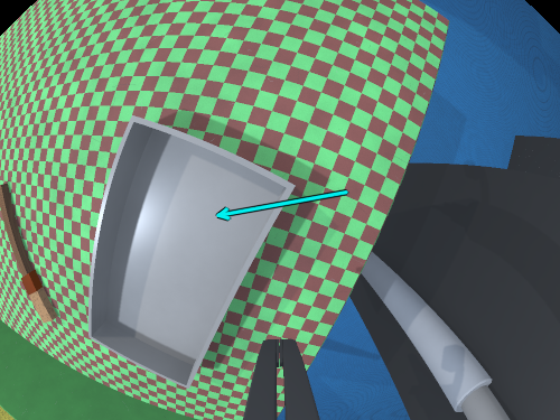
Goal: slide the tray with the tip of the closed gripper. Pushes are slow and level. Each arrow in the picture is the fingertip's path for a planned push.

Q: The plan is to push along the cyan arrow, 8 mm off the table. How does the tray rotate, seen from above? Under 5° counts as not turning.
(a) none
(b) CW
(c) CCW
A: c

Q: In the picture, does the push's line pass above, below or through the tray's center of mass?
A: Above it

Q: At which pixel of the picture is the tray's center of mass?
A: (164, 269)

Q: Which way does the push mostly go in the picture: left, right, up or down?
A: left

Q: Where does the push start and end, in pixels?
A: From (346, 192) to (218, 215)
